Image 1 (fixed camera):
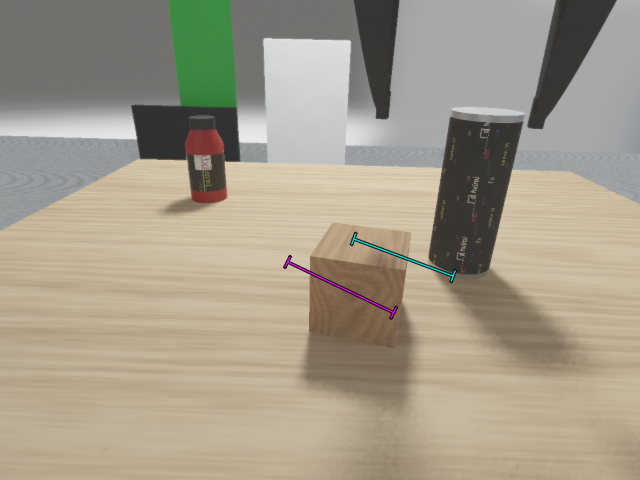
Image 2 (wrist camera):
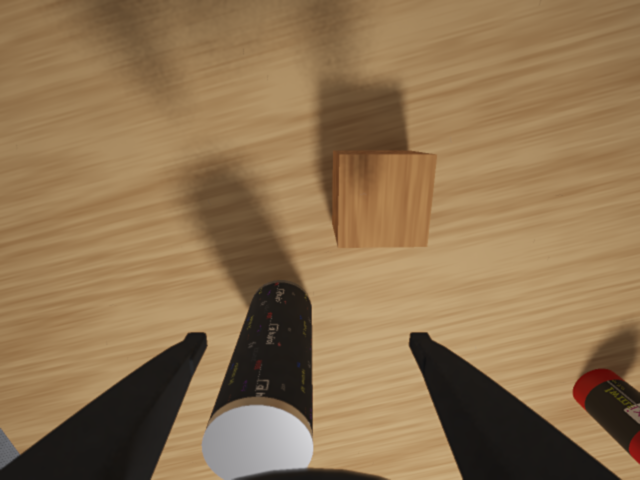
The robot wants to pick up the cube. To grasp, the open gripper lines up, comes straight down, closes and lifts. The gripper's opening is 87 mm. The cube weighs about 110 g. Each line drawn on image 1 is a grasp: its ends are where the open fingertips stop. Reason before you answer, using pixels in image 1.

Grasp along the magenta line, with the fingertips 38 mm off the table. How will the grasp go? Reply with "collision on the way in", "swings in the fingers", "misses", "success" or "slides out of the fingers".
Open fingertips: [287, 261] and [393, 312]
Way in: clear.
The fingers overlap it by 20 mm from their tips.
They meet a corner or a slope.
That's too steep for friction to hold.
Answer: slides out of the fingers
